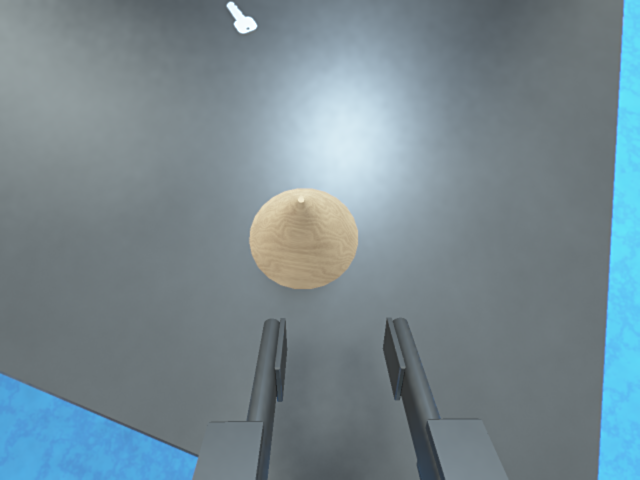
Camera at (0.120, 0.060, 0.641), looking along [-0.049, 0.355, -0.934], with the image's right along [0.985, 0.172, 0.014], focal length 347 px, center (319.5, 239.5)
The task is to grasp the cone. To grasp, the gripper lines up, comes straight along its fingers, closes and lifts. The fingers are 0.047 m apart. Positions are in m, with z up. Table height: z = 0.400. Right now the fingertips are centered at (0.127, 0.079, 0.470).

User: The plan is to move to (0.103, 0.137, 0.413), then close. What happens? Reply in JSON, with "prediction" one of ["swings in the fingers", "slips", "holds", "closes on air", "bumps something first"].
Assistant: {"prediction": "bumps something first"}

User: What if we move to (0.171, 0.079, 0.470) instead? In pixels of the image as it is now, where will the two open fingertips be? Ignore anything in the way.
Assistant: (379, 350) and (478, 349)

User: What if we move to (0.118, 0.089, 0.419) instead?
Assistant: (283, 324) and (358, 323)

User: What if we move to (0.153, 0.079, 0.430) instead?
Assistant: (336, 349) and (416, 348)

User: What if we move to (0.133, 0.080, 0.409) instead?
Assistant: (304, 343) and (377, 342)

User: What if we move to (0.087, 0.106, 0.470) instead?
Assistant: (221, 267) and (313, 266)

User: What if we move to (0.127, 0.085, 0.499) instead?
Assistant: (284, 310) and (399, 309)

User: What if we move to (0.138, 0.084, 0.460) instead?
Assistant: (312, 329) and (404, 329)

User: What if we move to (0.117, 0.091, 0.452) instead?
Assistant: (276, 312) and (363, 311)
